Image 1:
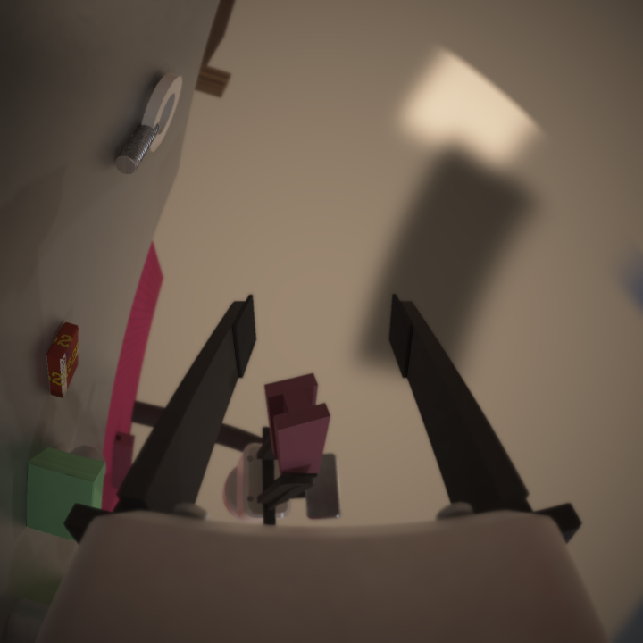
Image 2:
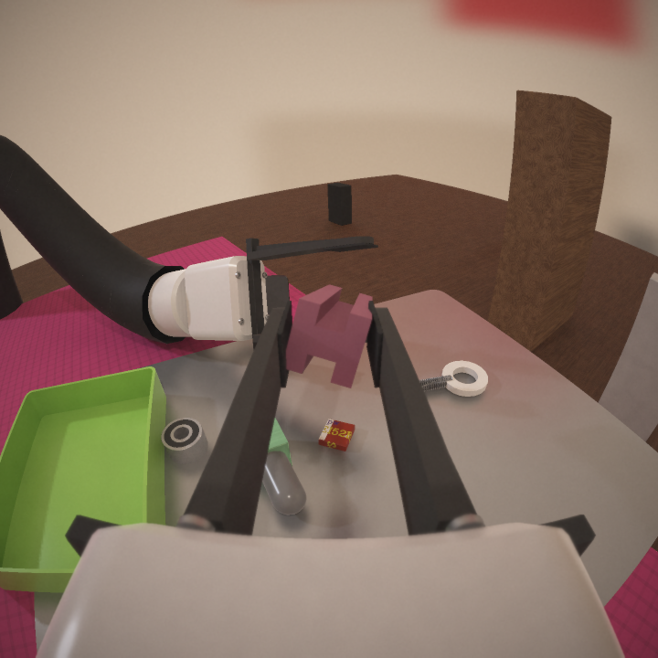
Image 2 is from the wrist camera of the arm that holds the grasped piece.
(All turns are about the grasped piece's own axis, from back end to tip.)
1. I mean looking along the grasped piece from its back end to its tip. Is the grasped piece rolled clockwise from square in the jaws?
yes
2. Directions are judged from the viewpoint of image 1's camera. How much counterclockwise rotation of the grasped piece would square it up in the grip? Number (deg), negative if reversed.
-15
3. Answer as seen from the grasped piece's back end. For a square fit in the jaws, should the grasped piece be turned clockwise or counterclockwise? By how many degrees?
15 degrees counterclockwise
